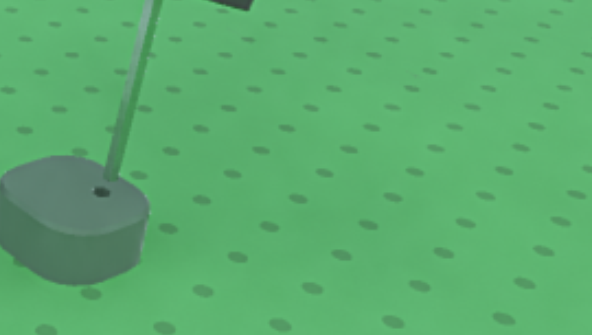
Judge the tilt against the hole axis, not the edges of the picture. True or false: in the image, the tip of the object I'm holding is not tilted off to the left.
False

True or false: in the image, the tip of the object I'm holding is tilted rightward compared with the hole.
False

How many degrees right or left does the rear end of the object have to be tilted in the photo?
3° left.

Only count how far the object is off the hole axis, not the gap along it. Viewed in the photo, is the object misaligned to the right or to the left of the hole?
Right

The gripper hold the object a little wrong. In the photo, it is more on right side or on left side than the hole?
Right side

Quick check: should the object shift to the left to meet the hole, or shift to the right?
It should shift to the left.

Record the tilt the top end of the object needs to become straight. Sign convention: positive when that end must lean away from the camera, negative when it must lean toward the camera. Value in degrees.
5°
